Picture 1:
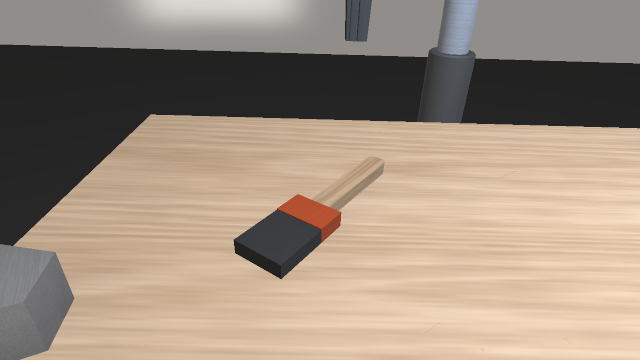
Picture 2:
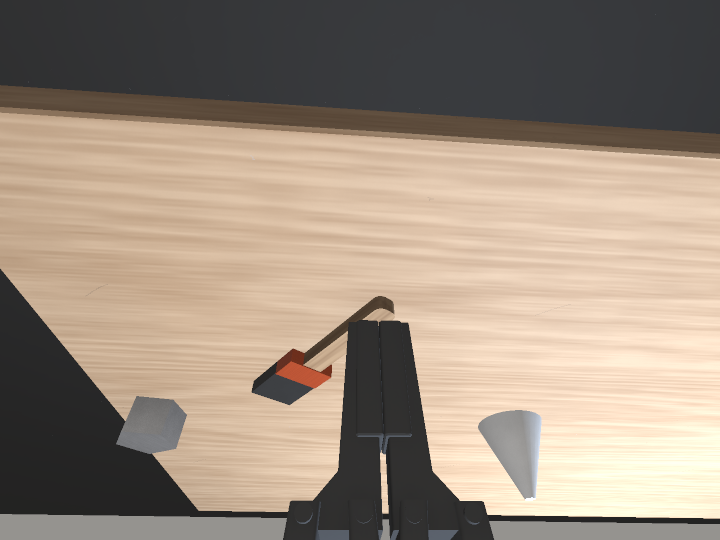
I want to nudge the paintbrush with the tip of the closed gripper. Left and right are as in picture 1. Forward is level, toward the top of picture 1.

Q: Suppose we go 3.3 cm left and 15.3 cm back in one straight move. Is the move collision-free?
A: Yes
